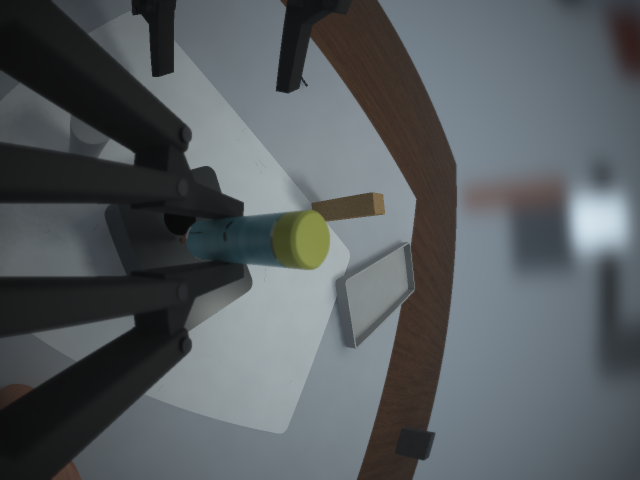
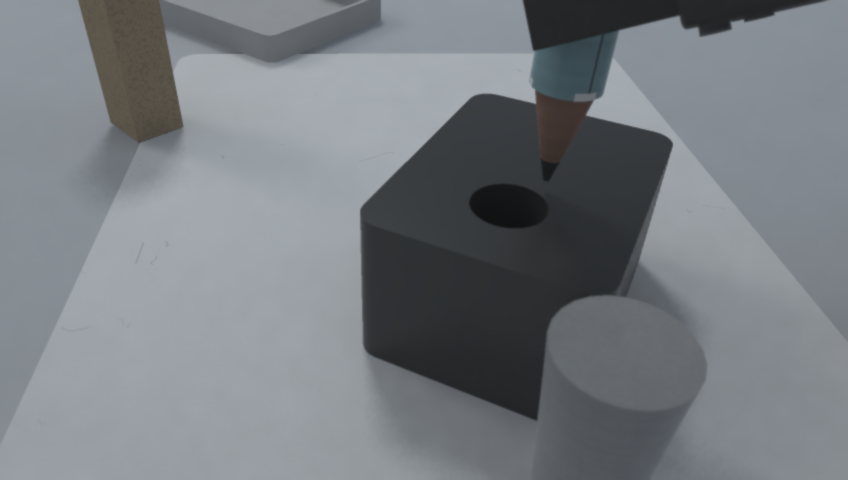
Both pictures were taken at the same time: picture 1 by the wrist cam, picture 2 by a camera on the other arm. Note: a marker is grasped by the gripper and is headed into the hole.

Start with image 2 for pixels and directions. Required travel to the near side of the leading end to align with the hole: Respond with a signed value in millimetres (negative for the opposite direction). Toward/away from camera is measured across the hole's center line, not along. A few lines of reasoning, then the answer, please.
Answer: Image 2: leading end at [546, 179], hole at [508, 205]
Image 1: leading end at [180, 240], hole at [180, 217]
Let g be the gap along the axis, d the offset away from image 2's camera, and s the offset to the right in image 2
s ≈ 8.2 mm
In image 2 it looks 7.7 mm out along the axis: 0.83 g + 0.55 d - 0.02 s = 7.7
In image 1 it looks 11.5 mm across the axis (down is positive): 0.95 d + 0.3 s = 11.5
Solving: g = 3.2 mm, d = 9.5 mm
So: 9.5
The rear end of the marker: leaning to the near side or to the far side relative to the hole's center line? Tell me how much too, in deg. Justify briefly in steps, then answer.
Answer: Leading end at [546, 179]
30 mm back along its center line: [570, 66]
If it were straight, that would be at [565, 68]
The difference has a component of 2.6 px to the far side
At about 1.69 px/mm, that's 2.6 / 1.69 = 1.5 mm
Its rear end leans asin(1.5 / 30) = 3° that way, so its leading end points to the near side
So: far side, 3 degrees
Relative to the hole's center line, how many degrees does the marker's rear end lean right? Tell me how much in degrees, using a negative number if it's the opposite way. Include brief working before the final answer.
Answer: Leading end at [546, 179]
30 mm back along its center line: [570, 66]
If it were straight, that would be at [565, 68]
The difference has a component of 4.8 px right
At about 4.41 px/mm, that's 4.8 / 4.41 = 1.1 mm
Its rear end leans asin(1.1 / 30) = 2° that way, so its leading end points left
So: 2
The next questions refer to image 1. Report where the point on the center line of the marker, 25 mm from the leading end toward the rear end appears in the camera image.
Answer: [202, 240]
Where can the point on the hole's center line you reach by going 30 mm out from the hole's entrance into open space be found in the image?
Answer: [206, 209]
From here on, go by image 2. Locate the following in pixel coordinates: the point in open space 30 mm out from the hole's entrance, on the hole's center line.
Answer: [524, 93]
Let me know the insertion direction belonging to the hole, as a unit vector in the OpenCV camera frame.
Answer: [-0.04, 0.80, 0.60]
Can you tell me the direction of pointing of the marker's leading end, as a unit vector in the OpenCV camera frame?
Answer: [-0.08, 0.82, 0.57]
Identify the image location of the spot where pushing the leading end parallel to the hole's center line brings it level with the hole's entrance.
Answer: [544, 189]
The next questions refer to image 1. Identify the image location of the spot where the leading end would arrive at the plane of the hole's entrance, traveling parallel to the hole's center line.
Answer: [178, 240]
